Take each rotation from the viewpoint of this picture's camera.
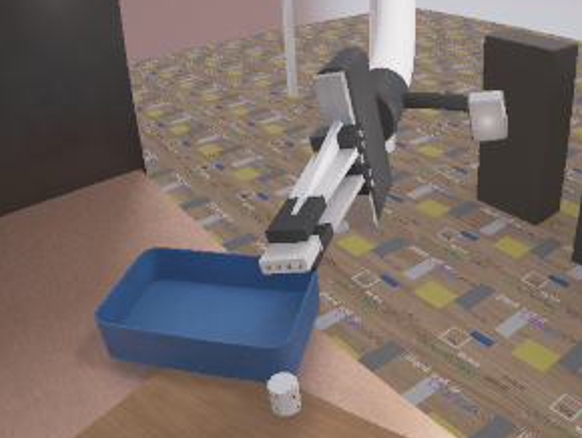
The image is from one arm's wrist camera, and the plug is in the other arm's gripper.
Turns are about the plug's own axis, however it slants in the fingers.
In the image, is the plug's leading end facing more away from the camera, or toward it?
toward
